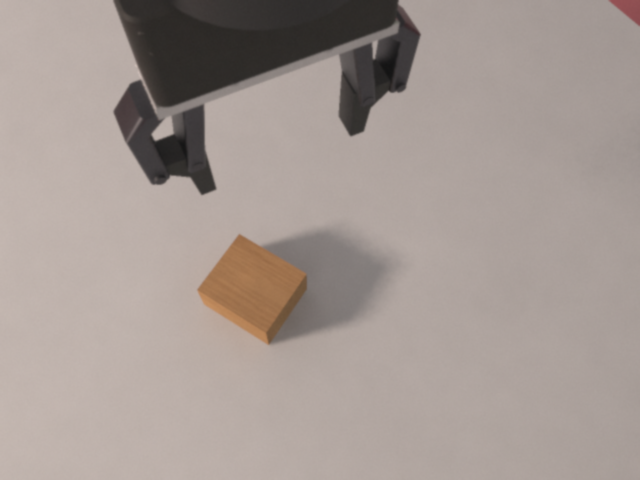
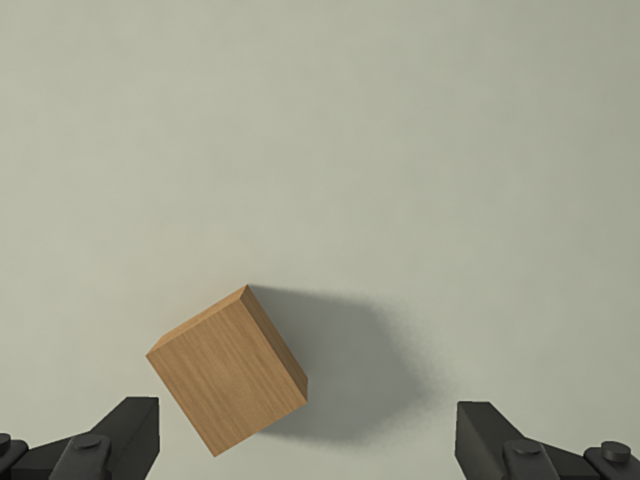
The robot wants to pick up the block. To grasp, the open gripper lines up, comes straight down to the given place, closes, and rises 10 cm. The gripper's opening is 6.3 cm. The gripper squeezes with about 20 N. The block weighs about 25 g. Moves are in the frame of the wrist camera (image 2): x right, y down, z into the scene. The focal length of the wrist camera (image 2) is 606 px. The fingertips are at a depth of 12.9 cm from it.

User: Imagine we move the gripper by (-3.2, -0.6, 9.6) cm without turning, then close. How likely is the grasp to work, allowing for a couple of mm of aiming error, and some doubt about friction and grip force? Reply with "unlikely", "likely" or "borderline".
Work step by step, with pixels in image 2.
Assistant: Open fingertips: (140, 330) and (311, 333)
Their height above the table: 0.9 cm
Way in: clear.
The fingers overlap it by 1.5 cm from their tips.
Width at the pads: 4.6 cm
Once gripped, the pads press on it about 15° from head-on.
Weight: about 25 g
Center of mass: (231, 367), 1.3 cm horizontally from the middle of where it's gripped
The pads can hold that.
Answer: likely
